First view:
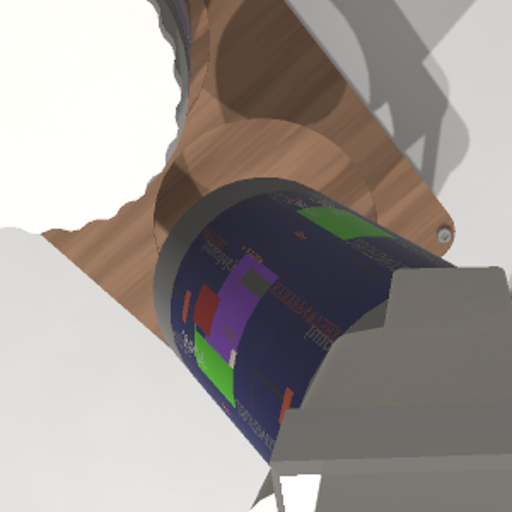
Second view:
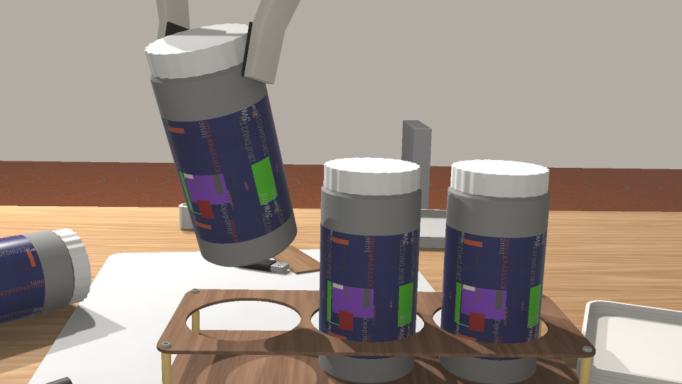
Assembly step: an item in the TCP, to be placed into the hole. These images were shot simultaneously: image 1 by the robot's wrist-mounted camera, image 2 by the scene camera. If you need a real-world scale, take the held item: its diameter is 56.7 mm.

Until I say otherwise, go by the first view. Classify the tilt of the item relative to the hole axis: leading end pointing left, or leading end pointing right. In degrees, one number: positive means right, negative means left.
-18
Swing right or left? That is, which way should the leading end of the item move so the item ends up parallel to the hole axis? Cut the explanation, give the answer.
Right
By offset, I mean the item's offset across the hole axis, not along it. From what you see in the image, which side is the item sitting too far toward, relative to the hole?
The left
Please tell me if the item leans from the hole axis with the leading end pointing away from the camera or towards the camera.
Towards
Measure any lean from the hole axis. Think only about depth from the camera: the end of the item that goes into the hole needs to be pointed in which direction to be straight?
Away from the camera
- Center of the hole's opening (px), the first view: (269, 232)
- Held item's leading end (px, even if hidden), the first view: (261, 285)
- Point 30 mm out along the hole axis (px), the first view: (277, 265)
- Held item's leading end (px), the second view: (249, 241)
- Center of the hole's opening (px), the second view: (244, 317)
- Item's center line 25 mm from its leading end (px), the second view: (239, 203)
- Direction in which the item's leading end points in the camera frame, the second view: [0.16, 0.89, 0.44]
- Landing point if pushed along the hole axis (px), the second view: (250, 314)
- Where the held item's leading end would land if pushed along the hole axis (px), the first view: (252, 234)
